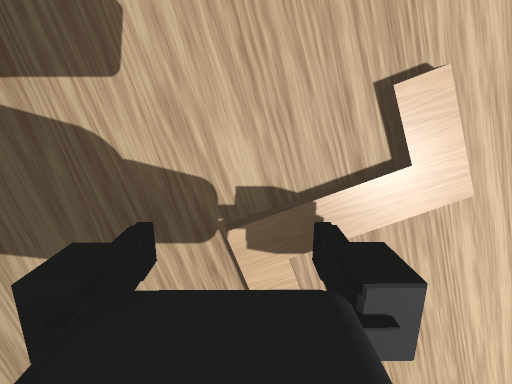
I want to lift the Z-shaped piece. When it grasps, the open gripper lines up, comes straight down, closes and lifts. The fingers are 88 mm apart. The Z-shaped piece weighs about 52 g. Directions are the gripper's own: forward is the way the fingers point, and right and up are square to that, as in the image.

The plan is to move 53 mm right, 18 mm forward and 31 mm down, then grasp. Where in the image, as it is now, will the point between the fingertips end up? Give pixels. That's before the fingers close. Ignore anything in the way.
(317, 274)

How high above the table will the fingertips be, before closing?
3 mm

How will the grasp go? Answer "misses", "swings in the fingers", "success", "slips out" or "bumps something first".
bumps something first

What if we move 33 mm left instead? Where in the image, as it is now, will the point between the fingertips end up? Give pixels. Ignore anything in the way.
(175, 242)
